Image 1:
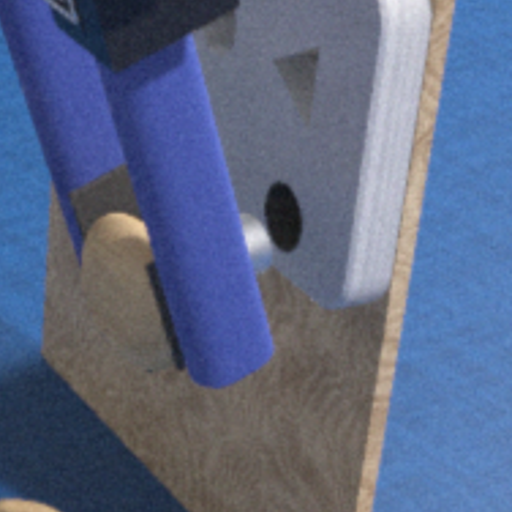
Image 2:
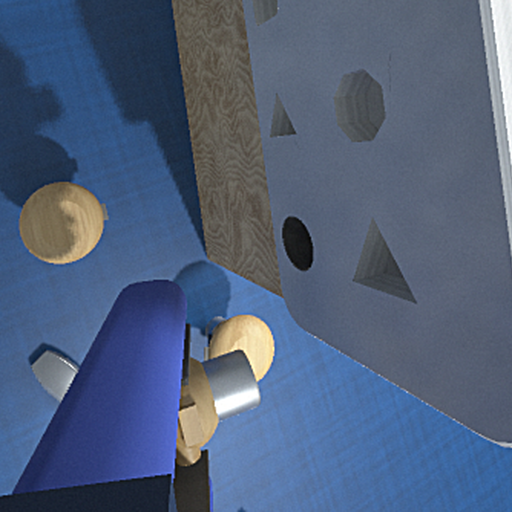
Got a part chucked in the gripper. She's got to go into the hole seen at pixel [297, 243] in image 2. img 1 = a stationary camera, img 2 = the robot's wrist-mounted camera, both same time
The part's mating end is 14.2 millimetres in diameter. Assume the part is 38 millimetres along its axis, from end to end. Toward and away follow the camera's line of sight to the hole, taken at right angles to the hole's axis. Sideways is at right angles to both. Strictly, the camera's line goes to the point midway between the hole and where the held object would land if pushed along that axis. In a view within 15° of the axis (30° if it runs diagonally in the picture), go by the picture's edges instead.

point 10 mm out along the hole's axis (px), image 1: [246, 224]
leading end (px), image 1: [253, 242]
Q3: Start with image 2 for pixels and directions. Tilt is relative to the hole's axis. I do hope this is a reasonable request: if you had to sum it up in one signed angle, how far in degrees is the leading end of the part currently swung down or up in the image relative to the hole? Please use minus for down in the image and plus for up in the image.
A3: +2°
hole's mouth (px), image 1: [283, 217]
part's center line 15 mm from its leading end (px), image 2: [195, 396]
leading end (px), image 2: [250, 376]
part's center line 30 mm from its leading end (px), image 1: [141, 290]
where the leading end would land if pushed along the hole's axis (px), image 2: [333, 348]
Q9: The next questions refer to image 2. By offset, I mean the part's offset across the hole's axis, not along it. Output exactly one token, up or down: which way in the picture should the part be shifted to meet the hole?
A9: up
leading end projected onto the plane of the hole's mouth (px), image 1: [353, 223]
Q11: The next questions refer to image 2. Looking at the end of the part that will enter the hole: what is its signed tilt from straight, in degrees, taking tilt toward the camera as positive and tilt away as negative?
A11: 10°
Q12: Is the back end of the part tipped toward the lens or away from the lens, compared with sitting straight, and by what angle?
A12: Away from the lens, 10°
